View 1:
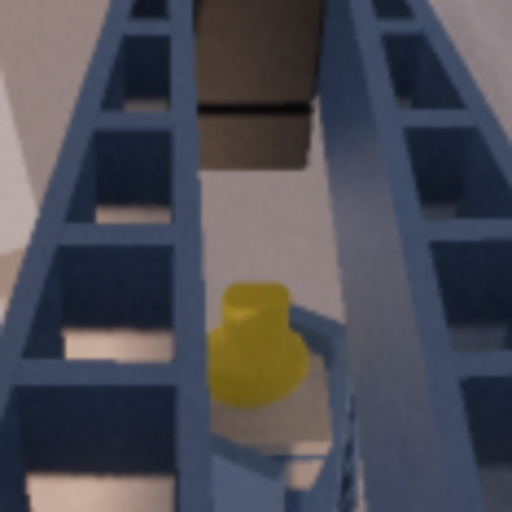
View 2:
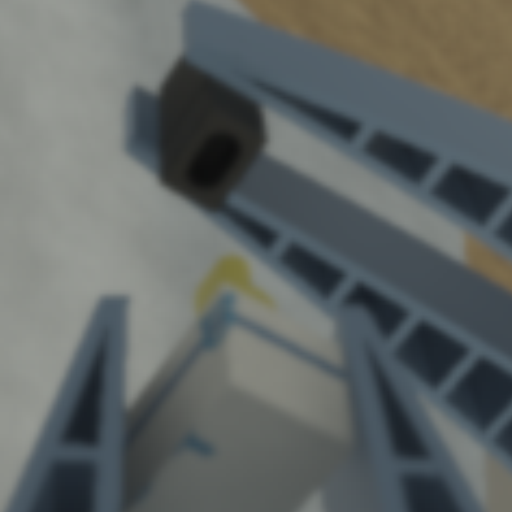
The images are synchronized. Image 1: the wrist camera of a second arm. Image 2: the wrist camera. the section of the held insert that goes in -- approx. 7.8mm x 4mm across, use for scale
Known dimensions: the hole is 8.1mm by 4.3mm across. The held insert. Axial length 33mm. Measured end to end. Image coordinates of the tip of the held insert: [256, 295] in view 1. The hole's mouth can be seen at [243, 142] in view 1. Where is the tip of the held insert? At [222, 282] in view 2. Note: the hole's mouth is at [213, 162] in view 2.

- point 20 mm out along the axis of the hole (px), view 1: [234, 269]
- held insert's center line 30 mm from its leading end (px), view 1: [242, 436]
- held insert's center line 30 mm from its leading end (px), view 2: [234, 463]
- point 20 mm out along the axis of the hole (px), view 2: [219, 245]
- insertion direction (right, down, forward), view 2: [0.05, -0.59, 0.80]
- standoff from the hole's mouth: 22.4 mm
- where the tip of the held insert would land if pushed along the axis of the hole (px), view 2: [215, 185]
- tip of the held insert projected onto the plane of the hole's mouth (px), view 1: [270, 155]
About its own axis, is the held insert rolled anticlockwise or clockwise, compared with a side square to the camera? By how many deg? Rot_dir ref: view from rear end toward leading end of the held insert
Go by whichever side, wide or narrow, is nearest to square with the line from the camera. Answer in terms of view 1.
clockwise, 8°
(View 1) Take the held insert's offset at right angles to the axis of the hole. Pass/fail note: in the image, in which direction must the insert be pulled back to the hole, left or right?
Left
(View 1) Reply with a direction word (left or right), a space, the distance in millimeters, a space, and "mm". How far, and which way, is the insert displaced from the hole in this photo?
right 2.7 mm
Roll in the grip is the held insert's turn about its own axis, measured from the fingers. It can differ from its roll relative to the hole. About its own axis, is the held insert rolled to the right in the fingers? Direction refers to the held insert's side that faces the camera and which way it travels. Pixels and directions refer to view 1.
yes
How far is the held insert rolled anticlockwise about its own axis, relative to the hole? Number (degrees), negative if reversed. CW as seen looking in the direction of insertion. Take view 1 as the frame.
0
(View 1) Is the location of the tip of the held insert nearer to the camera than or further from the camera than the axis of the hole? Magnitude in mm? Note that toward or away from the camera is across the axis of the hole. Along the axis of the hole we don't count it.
nearer, 1.5 mm
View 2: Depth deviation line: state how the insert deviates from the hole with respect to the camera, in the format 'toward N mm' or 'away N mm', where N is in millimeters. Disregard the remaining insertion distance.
away 3.1 mm
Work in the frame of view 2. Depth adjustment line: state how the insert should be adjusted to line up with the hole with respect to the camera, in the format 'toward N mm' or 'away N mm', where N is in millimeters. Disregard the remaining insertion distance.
toward 3.1 mm
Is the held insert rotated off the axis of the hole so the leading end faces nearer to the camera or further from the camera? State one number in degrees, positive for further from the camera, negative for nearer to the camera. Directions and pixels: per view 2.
0
